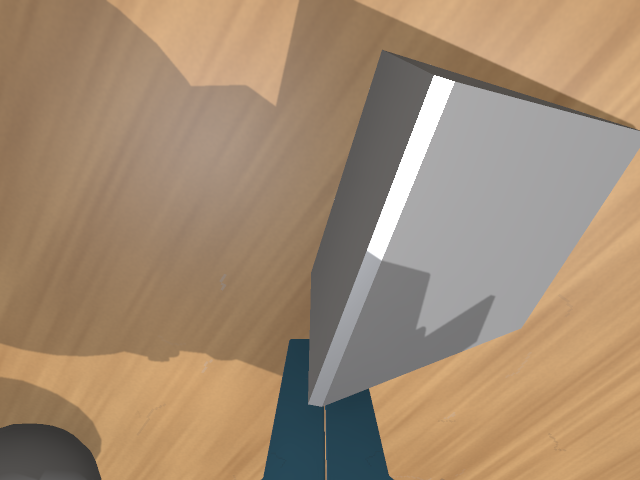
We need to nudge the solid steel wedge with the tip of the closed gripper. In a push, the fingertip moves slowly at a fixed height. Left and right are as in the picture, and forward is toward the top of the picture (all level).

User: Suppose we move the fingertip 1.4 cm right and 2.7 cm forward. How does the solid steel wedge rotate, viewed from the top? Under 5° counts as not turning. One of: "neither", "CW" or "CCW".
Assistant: neither

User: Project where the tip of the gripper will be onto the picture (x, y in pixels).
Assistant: (405, 273)

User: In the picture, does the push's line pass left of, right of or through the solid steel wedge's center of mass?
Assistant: Through it
